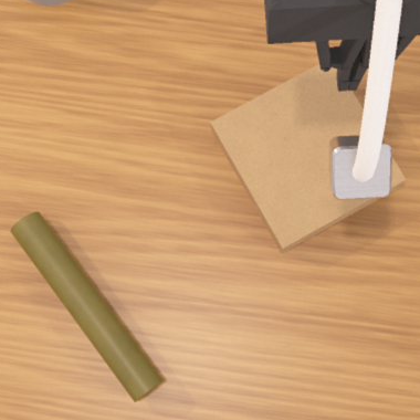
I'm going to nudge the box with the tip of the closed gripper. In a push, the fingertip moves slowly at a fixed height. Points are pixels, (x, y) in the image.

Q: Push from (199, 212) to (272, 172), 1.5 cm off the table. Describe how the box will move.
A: It slides along with almost no turn.
